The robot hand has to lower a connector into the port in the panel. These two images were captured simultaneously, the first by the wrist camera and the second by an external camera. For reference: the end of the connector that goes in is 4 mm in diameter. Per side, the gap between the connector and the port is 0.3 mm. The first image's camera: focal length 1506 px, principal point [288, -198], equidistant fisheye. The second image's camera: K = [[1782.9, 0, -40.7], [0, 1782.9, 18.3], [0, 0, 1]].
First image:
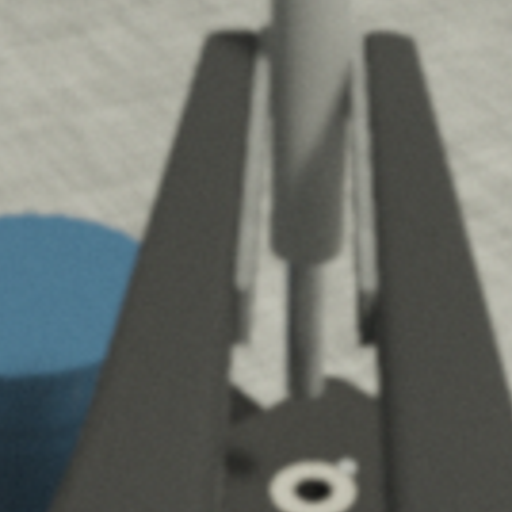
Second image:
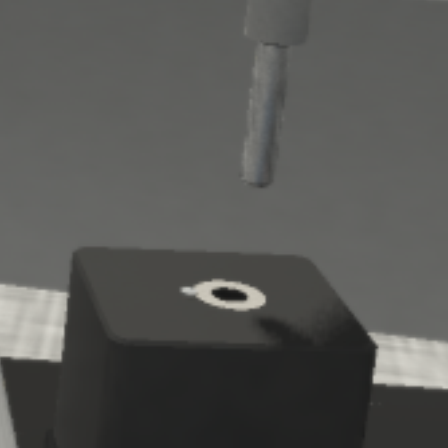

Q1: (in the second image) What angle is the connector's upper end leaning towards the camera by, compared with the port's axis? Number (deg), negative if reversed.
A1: 0
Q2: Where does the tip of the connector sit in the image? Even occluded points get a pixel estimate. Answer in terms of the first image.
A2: [303, 391]
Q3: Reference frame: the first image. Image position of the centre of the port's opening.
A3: [313, 490]
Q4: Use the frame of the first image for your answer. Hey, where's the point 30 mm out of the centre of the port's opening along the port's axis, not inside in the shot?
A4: [319, 262]
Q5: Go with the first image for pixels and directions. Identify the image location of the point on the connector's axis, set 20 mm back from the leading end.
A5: [306, 227]
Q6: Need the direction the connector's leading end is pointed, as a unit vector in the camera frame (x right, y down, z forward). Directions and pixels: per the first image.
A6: [-0.01, 0.96, 0.28]
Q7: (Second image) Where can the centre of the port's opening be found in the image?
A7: [229, 295]
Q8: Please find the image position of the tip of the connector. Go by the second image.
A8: [256, 183]
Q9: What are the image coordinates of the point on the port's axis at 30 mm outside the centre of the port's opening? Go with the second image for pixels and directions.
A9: [259, 56]
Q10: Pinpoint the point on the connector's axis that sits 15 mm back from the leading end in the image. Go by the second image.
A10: [272, 61]
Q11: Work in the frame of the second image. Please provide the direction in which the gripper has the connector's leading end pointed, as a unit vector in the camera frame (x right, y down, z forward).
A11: [-0.08, 0.97, 0.24]
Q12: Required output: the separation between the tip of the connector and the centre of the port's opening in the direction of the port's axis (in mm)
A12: 14.5
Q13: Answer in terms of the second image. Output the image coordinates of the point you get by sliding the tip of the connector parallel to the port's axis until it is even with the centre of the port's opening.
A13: [242, 296]
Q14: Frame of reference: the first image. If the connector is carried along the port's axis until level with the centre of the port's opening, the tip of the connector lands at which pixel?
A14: [301, 495]
